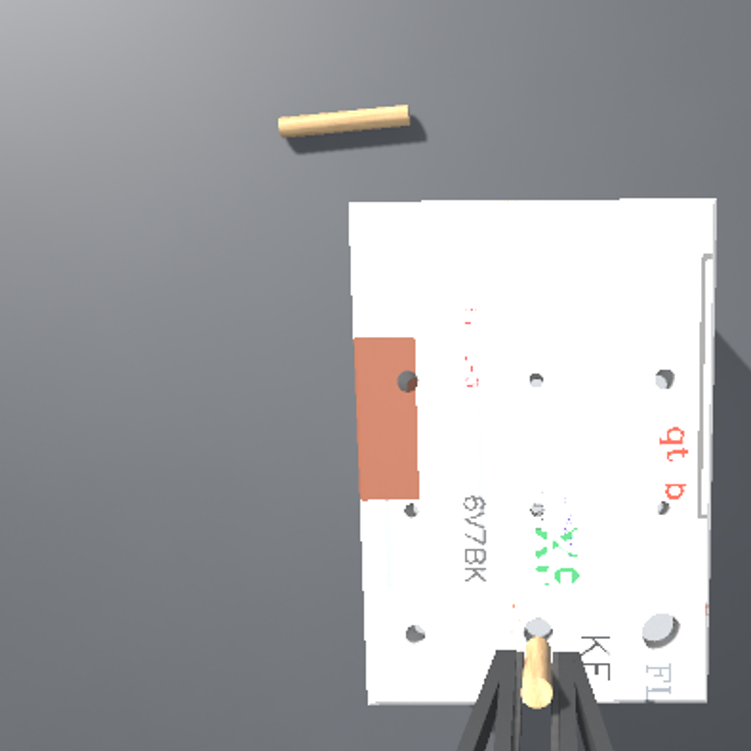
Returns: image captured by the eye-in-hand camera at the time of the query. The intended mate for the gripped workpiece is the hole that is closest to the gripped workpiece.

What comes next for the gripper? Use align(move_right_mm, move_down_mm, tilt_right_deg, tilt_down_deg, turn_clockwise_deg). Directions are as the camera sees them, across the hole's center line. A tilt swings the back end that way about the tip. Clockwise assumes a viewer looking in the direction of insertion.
align(0.0, -0.4, 0, 0, 0)
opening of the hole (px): (538, 633)
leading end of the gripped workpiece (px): (538, 649)
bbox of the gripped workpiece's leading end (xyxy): [525, 636, 550, 661]
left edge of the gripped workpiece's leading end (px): (525, 649)
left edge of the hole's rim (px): (524, 633)
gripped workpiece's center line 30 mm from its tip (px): (537, 690)
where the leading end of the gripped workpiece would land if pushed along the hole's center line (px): (538, 635)
